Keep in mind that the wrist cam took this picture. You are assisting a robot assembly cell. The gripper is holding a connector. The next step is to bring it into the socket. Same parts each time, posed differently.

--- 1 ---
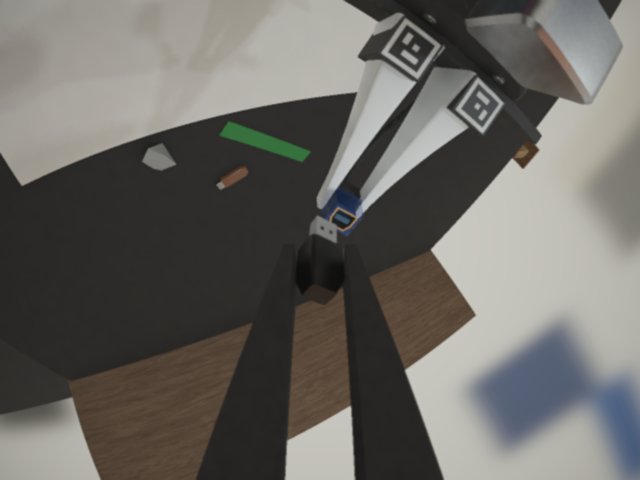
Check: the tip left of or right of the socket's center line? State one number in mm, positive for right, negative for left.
-8
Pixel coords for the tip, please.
[321, 226]
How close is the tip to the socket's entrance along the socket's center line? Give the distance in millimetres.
11 mm

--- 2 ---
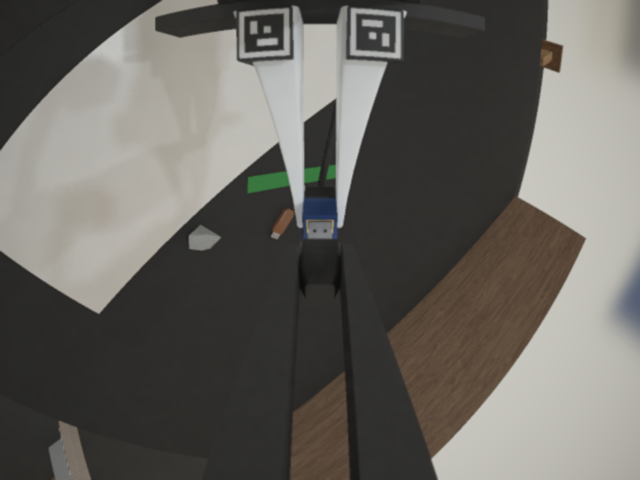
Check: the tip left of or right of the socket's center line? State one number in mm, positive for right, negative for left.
0
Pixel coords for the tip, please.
[320, 230]
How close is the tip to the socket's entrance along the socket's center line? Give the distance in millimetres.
0 mm

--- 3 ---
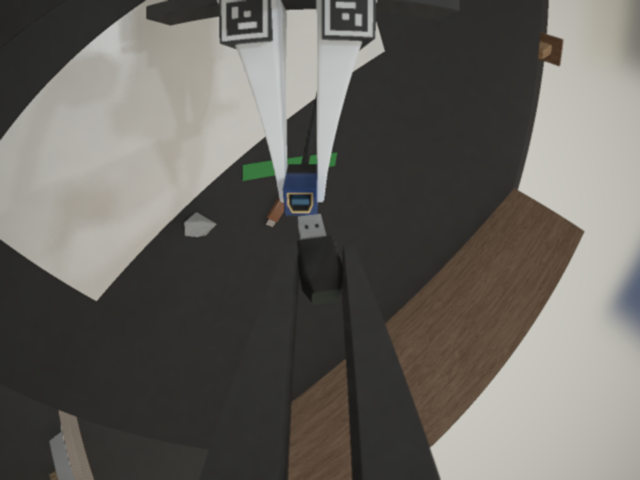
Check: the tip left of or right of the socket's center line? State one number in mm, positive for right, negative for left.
4
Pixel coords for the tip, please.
[309, 222]
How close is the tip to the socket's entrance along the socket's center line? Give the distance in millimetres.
10 mm

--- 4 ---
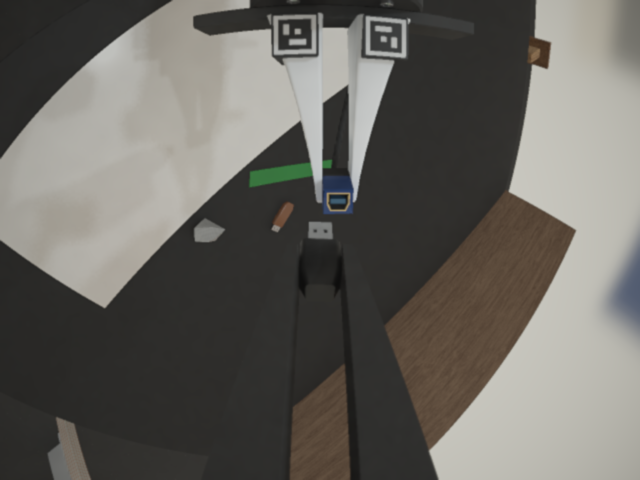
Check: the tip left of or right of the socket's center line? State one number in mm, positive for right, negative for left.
-8
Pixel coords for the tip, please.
[319, 230]
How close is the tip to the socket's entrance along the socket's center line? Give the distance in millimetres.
21 mm

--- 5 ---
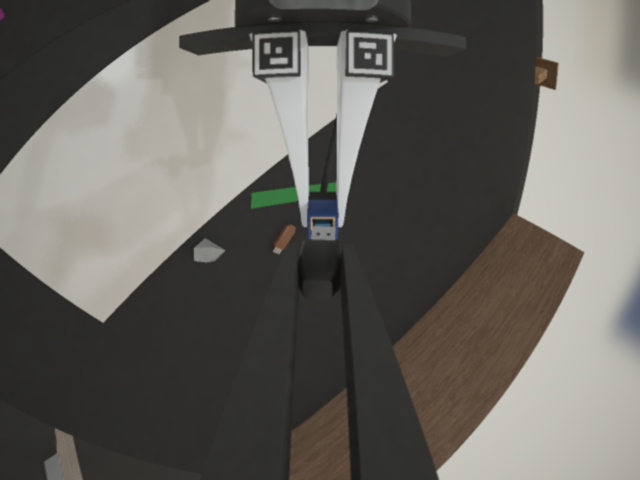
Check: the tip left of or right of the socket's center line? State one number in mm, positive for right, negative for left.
1
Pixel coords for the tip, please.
[324, 235]
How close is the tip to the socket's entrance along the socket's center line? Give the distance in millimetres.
12 mm

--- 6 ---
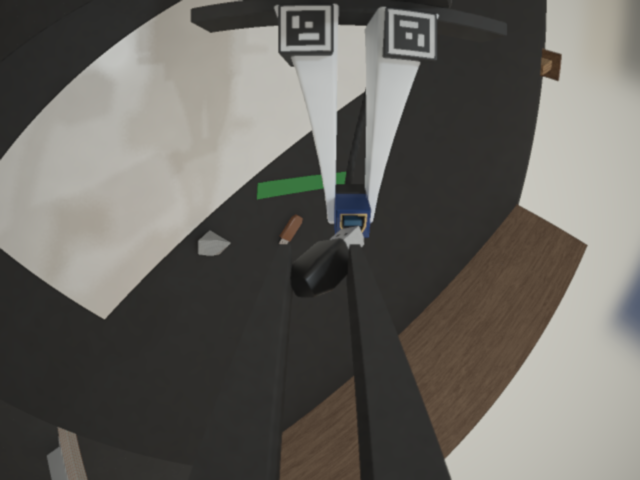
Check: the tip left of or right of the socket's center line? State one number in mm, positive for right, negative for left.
0
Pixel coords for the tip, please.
[354, 236]
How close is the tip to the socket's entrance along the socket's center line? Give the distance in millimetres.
5 mm

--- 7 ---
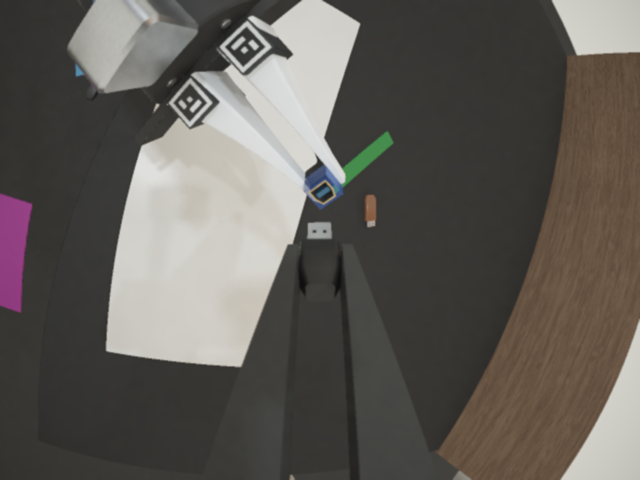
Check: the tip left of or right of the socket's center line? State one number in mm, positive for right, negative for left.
-2
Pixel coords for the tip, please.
[319, 230]
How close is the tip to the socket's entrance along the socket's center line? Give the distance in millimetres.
27 mm

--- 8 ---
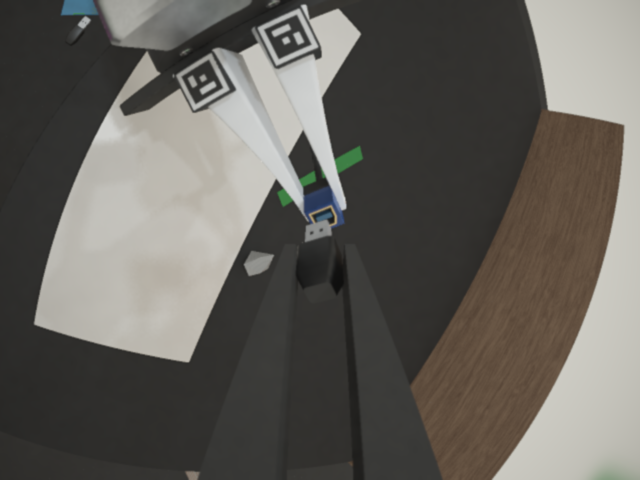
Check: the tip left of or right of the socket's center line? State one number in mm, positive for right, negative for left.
-2
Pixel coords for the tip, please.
[320, 230]
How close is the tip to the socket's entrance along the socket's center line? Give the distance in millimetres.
12 mm
